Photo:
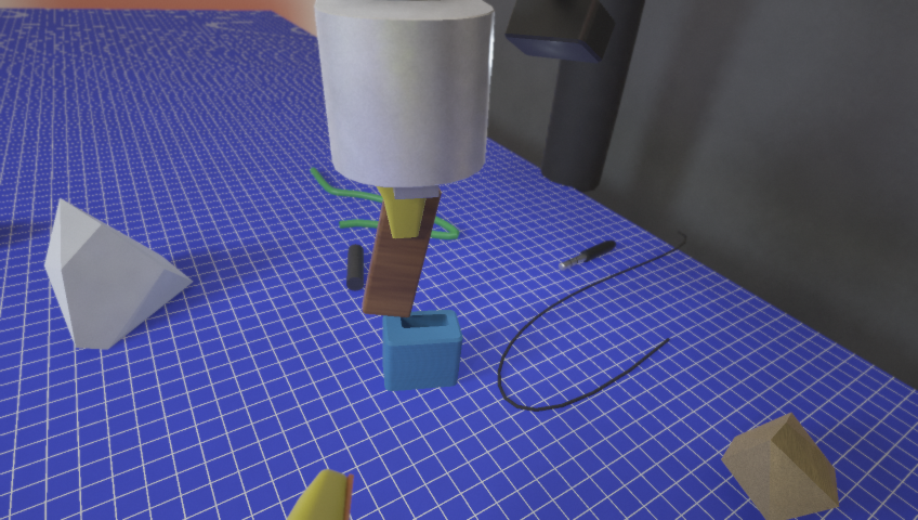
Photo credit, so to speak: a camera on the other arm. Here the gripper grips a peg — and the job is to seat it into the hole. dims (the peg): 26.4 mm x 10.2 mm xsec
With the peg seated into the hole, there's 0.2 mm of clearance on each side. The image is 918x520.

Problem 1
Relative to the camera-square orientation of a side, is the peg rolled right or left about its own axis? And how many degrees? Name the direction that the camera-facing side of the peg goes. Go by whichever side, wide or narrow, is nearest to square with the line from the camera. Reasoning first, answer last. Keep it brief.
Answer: Across its tip, its midline runs from [364, 309] to [407, 313]
Square to the camera, that would run from [364, 307] to [407, 316]
So it's rolled about 12° right
Final answer: Right, 12°
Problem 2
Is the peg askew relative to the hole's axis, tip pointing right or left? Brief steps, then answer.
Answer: Tip at [385, 311]
30 mm back along its center line: [396, 265]
If it were straight, that would be at [386, 266]
The difference has a component of 9.7 px right
At about 1.93 px/mm, that's 9.7 / 1.93 = 5.0 mm
Its upper end leans asin(5.0 / 30) = 10° that way, so its tip points left
Final answer: Left
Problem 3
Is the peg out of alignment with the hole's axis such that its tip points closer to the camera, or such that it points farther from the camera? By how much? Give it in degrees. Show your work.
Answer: If it were straight, the peg would be seen about 51° from end-on
It's seen about 55° from end-on
Its upper end leans 55 - 51 = 4° farther from the camera, so its tip points closer to the camera
Final answer: Closer, 4°
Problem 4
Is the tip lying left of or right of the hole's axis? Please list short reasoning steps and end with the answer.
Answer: Tip at [385, 311], hole at [424, 320]
Gap along the axis ≈ 8.1 mm
Pushed straight in, it lands at [385, 322]
Its miss has a component of 38.8 px left
Scale that way ≈ 1.78 px/mm
Offset = 38.8 / 1.78 = 21.8 mm
Final answer: Left
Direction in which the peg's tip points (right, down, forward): [-0.25, 0.85, 0.46]
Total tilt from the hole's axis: 11°
